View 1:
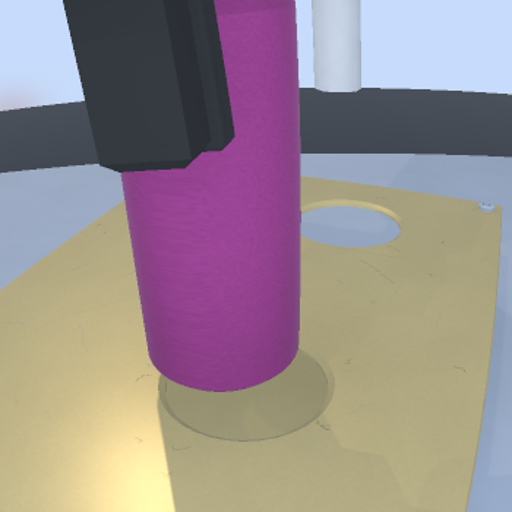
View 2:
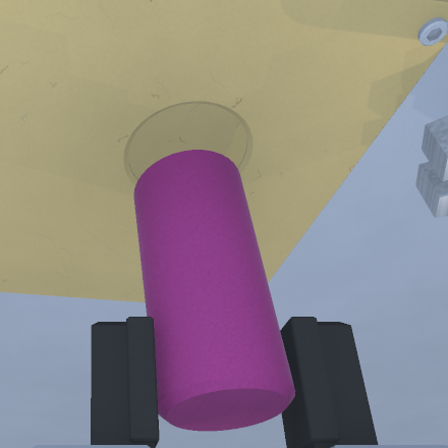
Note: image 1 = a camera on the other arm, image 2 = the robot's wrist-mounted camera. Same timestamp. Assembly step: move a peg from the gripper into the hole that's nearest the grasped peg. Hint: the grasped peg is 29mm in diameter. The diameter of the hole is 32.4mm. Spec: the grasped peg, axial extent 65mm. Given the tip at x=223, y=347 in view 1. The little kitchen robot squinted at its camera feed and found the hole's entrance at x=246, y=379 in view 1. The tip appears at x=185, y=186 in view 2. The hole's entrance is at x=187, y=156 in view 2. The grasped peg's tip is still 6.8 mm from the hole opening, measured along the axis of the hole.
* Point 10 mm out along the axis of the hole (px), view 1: x=245, y=338
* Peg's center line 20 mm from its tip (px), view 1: x=217, y=257
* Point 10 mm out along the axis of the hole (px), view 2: x=190, y=183
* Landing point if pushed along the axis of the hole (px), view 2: x=183, y=169
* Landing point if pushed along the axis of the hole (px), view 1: x=225, y=375
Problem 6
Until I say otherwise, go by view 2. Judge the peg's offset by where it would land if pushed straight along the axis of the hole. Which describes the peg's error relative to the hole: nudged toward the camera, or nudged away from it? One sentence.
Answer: It's nudged away from the camera.
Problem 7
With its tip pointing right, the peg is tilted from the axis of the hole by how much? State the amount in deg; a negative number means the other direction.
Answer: -3
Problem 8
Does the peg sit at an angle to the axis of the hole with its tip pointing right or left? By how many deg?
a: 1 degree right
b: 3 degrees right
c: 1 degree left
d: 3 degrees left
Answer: d
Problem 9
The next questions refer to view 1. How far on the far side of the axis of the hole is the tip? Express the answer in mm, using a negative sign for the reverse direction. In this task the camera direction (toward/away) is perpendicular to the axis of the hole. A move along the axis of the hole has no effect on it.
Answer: 1.6
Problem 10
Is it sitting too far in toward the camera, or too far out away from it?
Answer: Too far out away from it
